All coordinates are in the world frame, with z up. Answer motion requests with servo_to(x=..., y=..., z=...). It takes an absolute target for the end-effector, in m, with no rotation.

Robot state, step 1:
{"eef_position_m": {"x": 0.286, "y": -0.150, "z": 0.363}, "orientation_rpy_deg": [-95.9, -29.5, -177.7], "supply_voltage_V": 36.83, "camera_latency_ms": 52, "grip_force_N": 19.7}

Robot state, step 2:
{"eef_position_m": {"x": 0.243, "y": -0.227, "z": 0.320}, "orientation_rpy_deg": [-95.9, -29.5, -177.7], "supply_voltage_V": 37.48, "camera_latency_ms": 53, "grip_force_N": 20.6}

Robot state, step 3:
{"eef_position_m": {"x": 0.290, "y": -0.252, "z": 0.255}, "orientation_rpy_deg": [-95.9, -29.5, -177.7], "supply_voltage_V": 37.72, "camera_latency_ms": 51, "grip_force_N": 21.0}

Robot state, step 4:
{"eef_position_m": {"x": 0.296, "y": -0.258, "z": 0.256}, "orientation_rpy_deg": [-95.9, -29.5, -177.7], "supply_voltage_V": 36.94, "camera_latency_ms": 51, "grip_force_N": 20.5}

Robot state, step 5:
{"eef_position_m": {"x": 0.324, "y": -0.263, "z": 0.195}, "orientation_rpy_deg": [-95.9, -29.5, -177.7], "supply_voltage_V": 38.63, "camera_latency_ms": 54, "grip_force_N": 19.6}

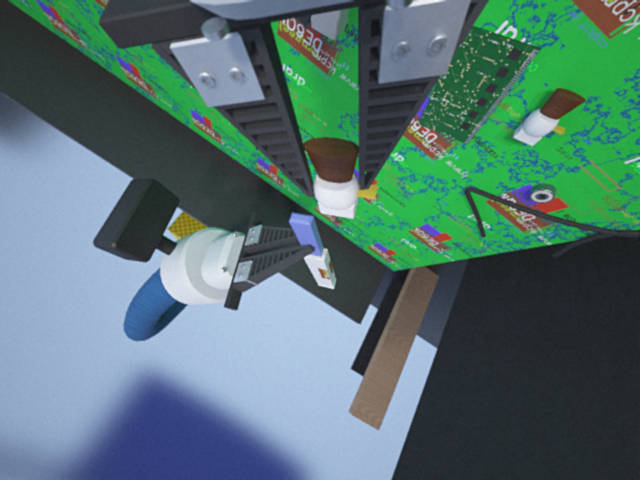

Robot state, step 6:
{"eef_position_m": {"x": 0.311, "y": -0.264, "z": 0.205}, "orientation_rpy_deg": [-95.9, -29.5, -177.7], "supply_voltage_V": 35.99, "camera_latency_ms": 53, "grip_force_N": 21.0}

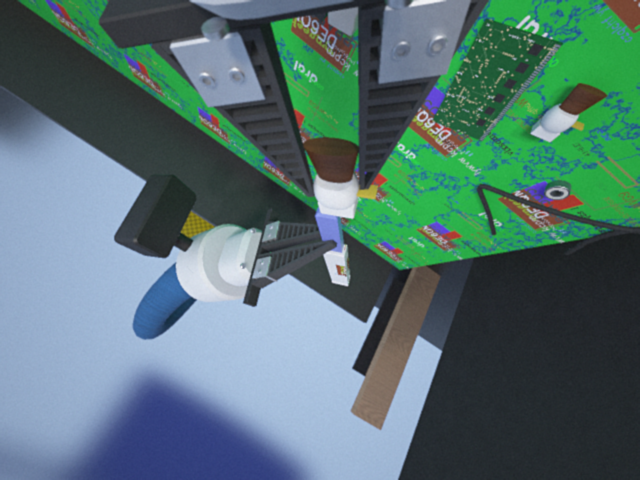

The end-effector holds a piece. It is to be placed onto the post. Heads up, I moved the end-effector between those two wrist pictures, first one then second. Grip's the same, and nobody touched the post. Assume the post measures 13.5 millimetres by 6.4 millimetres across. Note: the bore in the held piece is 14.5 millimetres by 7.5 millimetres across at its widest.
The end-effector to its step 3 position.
servo_to(x=0.290, y=-0.252, z=0.255)
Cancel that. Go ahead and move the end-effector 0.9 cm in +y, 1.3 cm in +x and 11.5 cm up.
servo_to(x=0.324, y=-0.255, z=0.320)
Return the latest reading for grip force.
21.0 N
